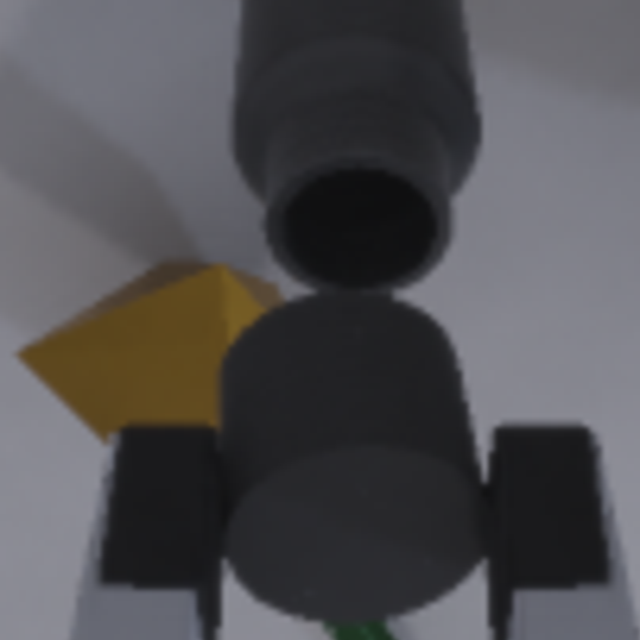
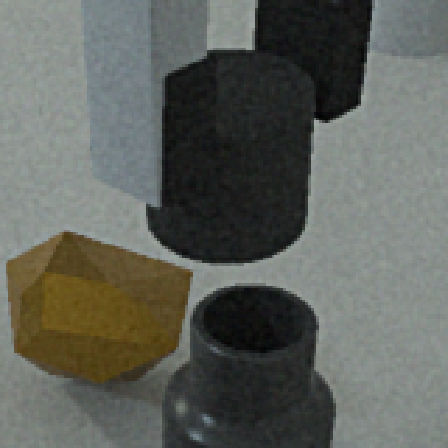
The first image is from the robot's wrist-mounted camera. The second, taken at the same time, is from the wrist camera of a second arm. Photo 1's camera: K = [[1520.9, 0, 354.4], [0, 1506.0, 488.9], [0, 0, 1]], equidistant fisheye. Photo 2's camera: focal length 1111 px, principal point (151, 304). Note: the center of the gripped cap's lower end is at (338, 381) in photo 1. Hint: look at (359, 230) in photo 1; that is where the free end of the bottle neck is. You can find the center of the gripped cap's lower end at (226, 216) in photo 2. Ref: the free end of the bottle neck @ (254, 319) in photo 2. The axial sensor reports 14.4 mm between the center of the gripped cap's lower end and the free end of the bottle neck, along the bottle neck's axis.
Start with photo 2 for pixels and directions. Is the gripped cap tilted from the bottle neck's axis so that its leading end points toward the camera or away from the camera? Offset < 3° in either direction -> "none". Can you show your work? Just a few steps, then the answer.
If it were straight, the gripped cap would be seen about 58° from end-on
It's seen about 54° from end-on
Its tail end leans 58 - 54 = 4° toward the camera, so its leading end points away from the camera
So: away
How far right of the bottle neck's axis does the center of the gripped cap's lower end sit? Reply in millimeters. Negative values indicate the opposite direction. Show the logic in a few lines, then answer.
Leading end at (226, 216), bottle neck at (254, 319)
Gap along the axis ≈ 14.4 mm
Pushed straight on, it lands at (222, 290)
Its miss has a component of 33.6 px left
Scale that way ≈ 6.22 px/mm
Offset = 33.6 / 6.22 = 5.4 mm
So: -5.4
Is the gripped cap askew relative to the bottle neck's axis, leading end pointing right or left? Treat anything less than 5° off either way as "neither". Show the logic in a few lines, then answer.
Leading end at (226, 216)
20 mm back along its center line: (227, 104)
If it were straight, that would be at (231, 99)
The difference has a component of 4.3 px left
At about 6.9 px/mm, that's 4.3 / 6.9 = 0.6 mm
Its tail end leans asin(0.6 / 20) = 2° that way, so its leading end points right
So: neither
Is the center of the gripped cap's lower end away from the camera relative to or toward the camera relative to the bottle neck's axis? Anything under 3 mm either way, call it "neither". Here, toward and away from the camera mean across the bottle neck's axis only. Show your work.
Photo 2: leading end at (226, 216), bottle neck at (254, 319)
Photo 1: leading end at (338, 381), bottle neck at (359, 230)
Let g be the gap along the axis, d the offset away from photo 2's camera, and s the offset to the right in photo 2
s ≈ -5.4 mm
In photo 2 it looks 15.8 mm out along the axis: 0.8 g + 0.61 d + 0.01 s = 15.8
In photo 1 it looks -2.6 mm across the axis (right is positive): -0.8 d - 0.59 s = -2.6
Solving: g = 14.3 mm, d = 7.2 mm
So: away
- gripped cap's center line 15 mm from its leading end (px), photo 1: (352, 485)
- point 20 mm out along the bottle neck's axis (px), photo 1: (363, 356)
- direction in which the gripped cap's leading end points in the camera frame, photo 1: [-0.09, -0.72, 0.68]
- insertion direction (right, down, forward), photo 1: [-0.02, -0.74, 0.67]
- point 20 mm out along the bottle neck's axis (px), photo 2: (262, 212)
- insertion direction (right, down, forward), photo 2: [0.00, 0.80, 0.60]
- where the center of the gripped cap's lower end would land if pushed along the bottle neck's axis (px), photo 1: (337, 292)
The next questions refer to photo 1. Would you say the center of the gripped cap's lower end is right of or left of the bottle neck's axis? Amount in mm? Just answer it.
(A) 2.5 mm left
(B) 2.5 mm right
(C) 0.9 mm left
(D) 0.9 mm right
A
